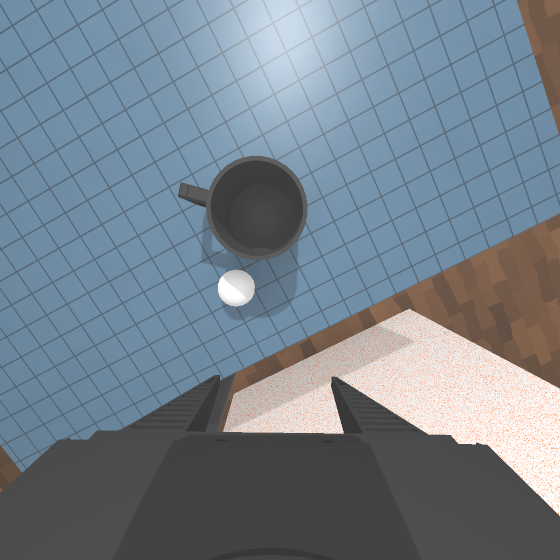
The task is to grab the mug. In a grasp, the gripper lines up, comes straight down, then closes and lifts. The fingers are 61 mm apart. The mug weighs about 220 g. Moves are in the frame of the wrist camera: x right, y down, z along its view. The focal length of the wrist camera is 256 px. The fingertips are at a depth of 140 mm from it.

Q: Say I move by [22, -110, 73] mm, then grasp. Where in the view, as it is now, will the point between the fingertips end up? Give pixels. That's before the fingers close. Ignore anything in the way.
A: [303, 214]

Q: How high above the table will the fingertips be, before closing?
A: 75 mm

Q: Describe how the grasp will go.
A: It's held firmly, and lifts cleanly.

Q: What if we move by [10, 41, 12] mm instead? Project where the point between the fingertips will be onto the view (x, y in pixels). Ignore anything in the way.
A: [292, 441]

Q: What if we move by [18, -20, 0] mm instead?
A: [309, 344]
